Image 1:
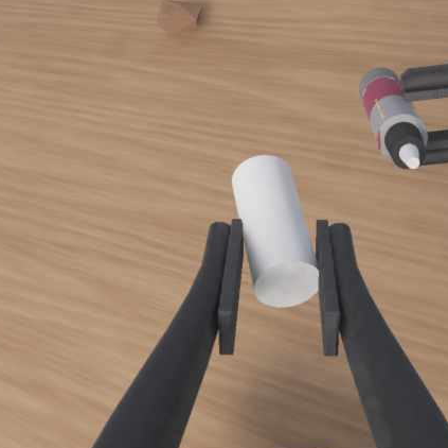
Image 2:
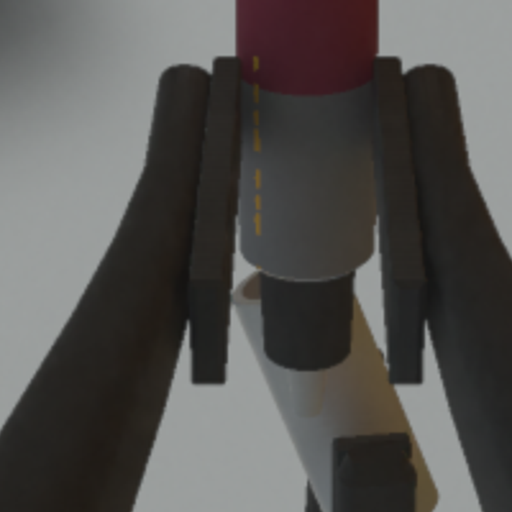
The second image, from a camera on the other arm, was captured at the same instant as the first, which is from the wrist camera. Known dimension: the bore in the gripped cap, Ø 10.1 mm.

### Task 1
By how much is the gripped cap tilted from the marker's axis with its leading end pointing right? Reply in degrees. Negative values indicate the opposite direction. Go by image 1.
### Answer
-6

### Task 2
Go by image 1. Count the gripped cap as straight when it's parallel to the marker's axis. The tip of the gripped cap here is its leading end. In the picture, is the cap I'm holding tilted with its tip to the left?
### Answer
Yes

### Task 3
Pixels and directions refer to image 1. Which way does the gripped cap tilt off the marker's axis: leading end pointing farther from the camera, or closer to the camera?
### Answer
closer

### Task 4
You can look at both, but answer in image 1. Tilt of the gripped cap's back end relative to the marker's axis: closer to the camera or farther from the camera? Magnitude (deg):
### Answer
22° farther
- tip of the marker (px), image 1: (413, 163)
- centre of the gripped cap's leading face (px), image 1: (261, 177)
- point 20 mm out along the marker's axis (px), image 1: (429, 198)
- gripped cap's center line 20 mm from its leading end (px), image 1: (278, 244)
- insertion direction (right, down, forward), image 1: [0.01, -0.40, 0.92]
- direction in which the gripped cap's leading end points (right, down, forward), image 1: [-0.17, -0.69, 0.70]
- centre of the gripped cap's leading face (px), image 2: (284, 276)
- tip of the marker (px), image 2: (307, 409)
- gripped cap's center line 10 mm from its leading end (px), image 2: (318, 355)
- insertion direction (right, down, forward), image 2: [0.00, -0.92, -0.39]
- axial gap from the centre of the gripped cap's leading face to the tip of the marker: 5 mm
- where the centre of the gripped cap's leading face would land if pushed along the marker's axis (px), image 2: (284, 237)
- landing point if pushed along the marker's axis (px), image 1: (262, 169)
